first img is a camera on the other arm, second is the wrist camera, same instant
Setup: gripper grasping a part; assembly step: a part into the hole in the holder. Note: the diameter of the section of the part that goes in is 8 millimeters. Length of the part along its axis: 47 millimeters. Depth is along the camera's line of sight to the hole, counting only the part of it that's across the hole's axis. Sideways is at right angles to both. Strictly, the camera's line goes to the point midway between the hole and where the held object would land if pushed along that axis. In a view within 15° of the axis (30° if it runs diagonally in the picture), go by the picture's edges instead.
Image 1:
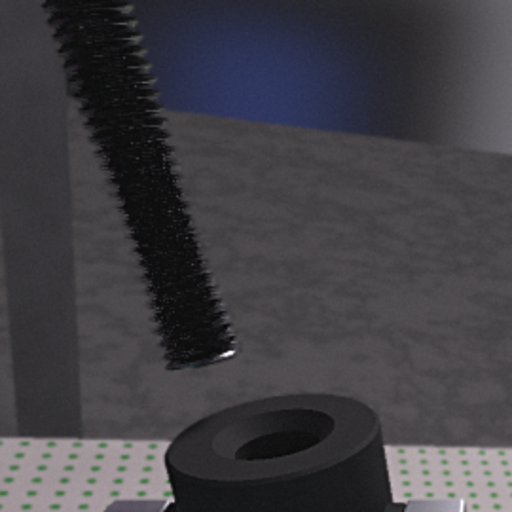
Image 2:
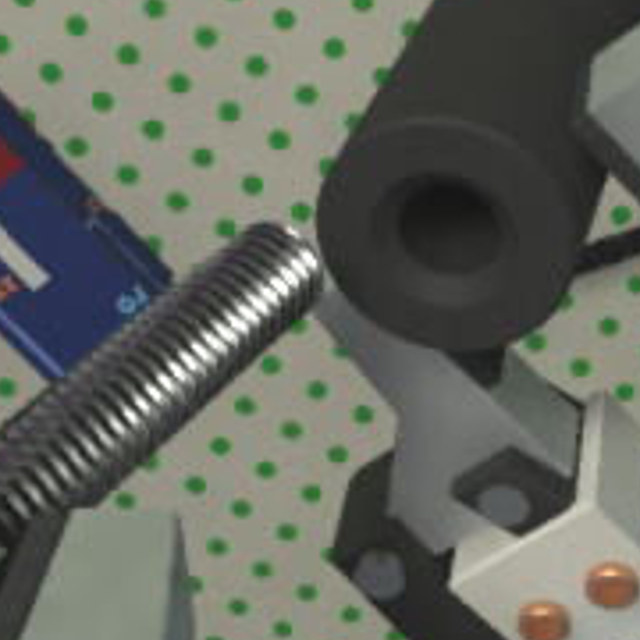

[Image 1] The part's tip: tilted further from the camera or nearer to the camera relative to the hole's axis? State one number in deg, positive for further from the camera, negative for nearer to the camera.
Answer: -13
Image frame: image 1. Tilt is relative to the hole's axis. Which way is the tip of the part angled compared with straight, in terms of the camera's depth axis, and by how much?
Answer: Toward the camera, 13°
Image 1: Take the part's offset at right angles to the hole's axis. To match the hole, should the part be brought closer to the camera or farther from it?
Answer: Closer
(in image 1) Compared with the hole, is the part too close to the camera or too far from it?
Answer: Too far
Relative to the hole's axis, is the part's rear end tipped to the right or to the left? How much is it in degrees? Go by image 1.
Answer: 5 degrees left
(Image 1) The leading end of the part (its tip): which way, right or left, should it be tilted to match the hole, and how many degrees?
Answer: Left, 5°
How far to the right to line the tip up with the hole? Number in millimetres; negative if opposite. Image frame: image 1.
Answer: 5
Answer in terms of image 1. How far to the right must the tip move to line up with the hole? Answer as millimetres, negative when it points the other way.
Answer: 5
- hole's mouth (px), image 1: [274, 433]
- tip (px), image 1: [205, 361]
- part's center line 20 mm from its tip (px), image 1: [142, 171]
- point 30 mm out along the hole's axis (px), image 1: [210, 132]
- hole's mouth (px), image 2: [444, 241]
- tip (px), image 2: [281, 265]
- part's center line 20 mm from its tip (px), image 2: [125, 400]
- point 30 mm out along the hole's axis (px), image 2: [336, 470]
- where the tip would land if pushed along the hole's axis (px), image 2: [301, 232]
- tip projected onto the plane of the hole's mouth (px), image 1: [215, 406]
